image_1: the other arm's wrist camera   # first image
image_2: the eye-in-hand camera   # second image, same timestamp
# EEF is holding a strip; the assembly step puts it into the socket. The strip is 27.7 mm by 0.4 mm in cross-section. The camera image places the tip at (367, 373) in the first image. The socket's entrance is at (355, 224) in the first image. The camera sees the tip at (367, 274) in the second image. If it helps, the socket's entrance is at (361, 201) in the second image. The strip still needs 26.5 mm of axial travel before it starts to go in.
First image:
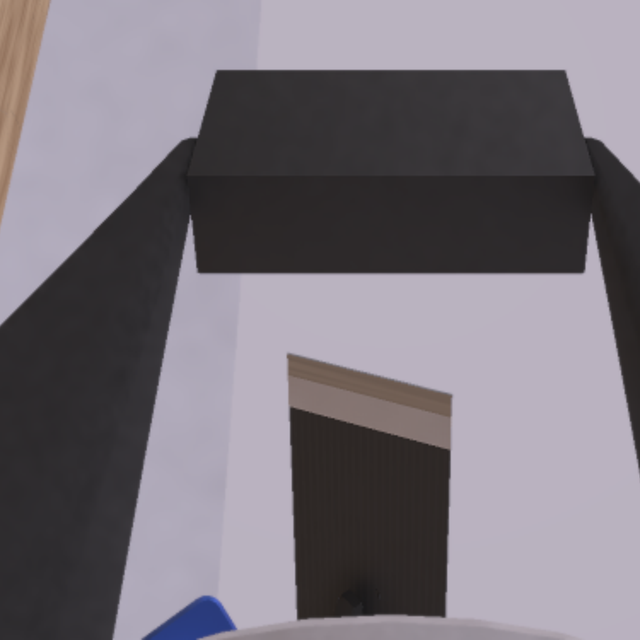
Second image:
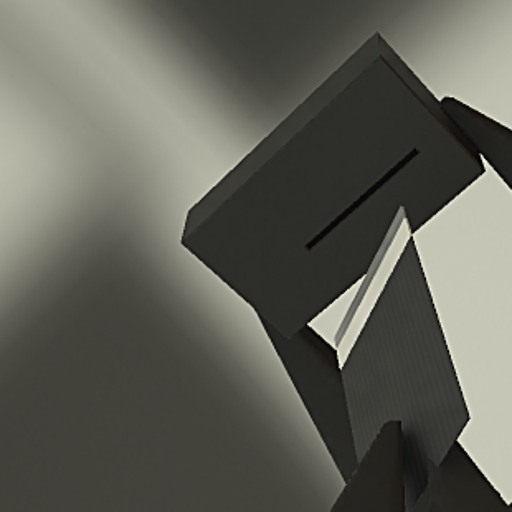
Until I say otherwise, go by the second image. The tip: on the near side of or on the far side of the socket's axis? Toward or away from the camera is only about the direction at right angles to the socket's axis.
far side
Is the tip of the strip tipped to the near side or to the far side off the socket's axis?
near side
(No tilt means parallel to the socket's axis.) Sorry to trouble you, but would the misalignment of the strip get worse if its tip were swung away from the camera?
No
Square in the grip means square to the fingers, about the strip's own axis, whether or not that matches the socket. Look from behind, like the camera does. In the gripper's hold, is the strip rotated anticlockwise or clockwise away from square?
It's rotated clockwise by 29 degrees.
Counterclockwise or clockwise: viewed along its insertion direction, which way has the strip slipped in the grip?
It has slipped clockwise in the grip.
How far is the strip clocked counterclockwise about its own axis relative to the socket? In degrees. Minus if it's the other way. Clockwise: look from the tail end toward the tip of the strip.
23
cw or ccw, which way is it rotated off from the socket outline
ccw
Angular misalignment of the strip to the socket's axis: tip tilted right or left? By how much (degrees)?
left, 5 degrees
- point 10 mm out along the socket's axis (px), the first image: (356, 280)
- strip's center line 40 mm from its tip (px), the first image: (368, 573)
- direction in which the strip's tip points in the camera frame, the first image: [0.00, -0.92, -0.39]
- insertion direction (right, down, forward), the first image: [0.00, -0.86, -0.51]
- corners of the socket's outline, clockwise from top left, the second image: (306, 246), (414, 149), (418, 153), (310, 250)
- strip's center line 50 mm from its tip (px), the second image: (413, 462)
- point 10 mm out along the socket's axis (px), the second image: (362, 222)
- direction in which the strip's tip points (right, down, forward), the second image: [-0.14, -0.63, 0.76]
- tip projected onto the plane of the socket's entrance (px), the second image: (362, 213)
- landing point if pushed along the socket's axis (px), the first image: (365, 232)
